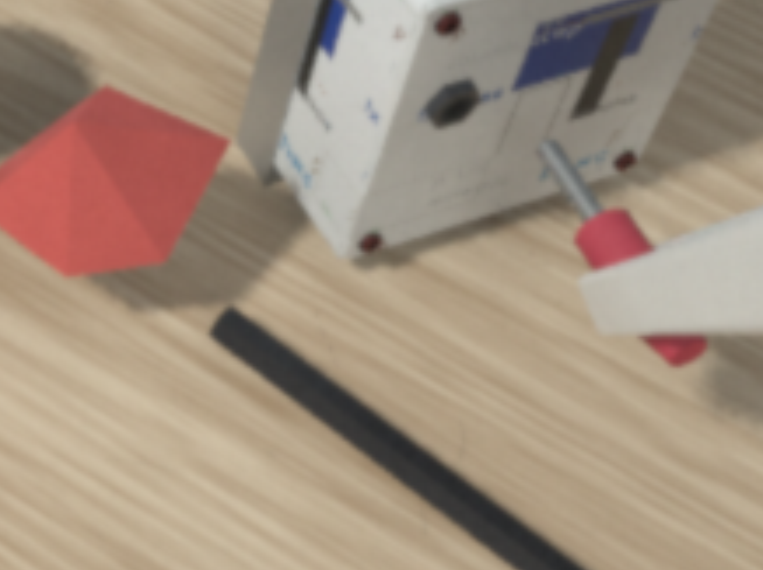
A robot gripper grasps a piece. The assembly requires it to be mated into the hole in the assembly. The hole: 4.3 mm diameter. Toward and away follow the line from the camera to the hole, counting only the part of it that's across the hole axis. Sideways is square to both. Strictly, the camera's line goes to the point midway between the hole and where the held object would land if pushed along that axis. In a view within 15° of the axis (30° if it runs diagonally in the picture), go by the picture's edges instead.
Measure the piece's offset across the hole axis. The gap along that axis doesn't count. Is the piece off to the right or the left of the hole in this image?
The right
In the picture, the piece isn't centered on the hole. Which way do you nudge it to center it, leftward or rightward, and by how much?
Leftward, 8 mm
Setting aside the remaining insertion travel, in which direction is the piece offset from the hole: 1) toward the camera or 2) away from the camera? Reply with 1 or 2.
2
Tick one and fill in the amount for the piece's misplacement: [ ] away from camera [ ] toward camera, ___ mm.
Away from camera, 6 mm
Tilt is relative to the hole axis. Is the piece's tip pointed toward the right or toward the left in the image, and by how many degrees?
Toward the right, 3.3°
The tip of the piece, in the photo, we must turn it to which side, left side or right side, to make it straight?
left
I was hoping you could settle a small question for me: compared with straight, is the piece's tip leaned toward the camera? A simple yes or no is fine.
No
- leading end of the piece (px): (544, 145)
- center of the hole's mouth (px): (457, 109)
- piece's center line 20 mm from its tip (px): (608, 237)
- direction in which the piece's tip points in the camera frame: [-0.32, -0.72, 0.62]
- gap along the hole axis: 12 mm
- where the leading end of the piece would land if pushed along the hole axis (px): (505, 95)
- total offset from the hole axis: 10 mm
